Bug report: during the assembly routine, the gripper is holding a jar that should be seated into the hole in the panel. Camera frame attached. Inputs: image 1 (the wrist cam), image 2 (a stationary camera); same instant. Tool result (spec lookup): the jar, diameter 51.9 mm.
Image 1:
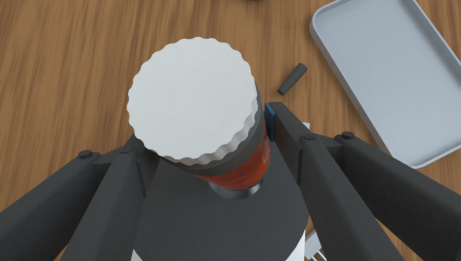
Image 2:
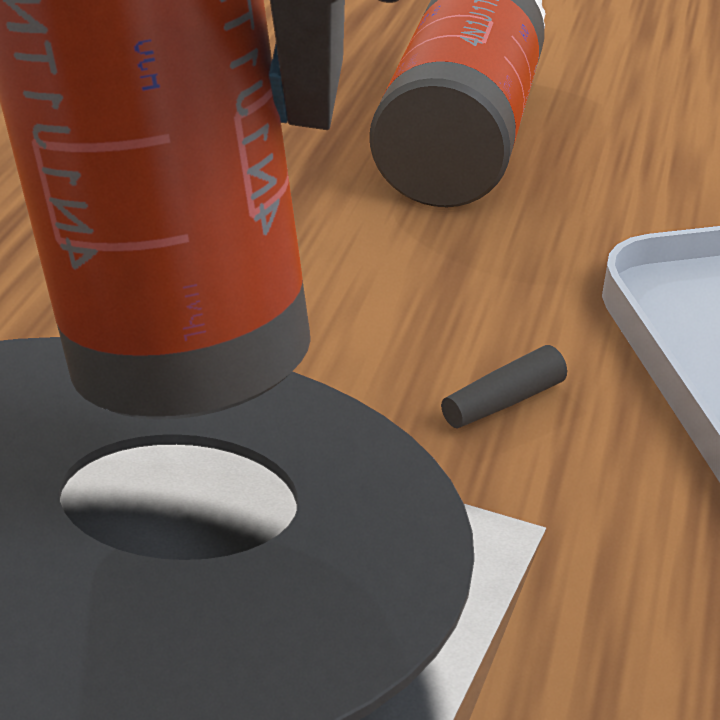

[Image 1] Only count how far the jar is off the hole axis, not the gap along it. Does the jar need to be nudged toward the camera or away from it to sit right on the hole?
Away from it

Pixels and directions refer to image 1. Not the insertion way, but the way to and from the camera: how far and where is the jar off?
1 mm too close to the camera

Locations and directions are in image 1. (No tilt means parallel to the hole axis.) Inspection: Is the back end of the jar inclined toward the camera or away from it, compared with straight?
The back end is inclined 9° toward the camera.

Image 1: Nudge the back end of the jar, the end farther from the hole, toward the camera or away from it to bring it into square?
Away from it

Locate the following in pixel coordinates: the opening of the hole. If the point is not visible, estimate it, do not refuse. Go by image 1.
[235, 170]

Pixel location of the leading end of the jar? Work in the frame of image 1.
[237, 158]

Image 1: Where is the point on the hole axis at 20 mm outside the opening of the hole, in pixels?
[235, 163]

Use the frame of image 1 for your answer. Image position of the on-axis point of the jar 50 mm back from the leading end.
[225, 142]

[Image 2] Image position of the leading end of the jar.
[192, 358]

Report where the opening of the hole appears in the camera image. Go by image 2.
[180, 492]

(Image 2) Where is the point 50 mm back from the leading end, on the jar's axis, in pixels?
[149, 139]

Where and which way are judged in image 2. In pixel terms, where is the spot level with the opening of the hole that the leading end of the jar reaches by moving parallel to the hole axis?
[184, 494]

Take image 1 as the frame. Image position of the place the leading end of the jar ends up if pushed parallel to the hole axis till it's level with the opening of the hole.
[236, 170]
